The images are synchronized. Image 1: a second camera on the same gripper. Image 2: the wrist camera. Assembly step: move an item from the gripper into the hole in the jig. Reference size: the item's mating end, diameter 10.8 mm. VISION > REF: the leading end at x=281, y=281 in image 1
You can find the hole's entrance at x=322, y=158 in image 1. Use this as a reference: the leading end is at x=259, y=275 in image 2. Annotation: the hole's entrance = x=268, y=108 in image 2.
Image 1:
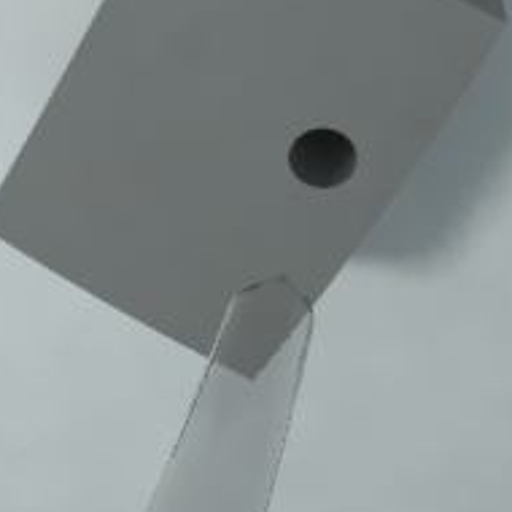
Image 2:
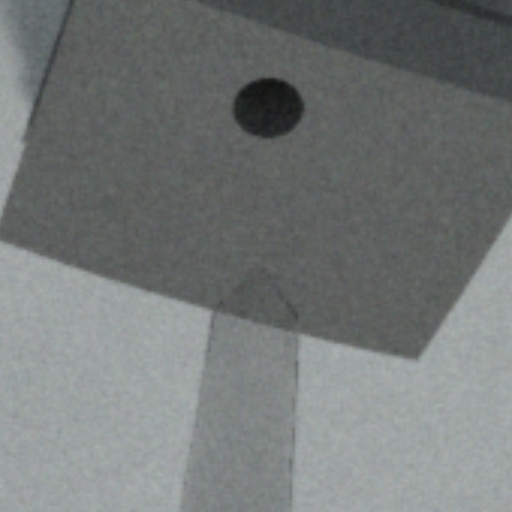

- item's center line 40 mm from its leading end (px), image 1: x=222, y=466
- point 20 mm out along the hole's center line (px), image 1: x=308, y=213
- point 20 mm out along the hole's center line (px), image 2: x=269, y=176
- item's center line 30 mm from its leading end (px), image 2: x=242, y=449
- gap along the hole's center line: 42.2 mm
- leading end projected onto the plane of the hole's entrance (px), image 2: x=260, y=112
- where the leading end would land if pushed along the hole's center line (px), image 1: x=319, y=151
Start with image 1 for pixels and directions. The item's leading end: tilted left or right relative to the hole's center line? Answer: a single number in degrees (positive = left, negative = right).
0
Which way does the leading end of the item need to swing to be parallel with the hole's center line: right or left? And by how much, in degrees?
0 deg
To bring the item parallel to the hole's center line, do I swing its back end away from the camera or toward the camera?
away
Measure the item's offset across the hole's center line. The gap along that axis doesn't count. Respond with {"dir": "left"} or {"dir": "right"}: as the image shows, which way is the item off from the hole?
{"dir": "left"}
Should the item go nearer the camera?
No
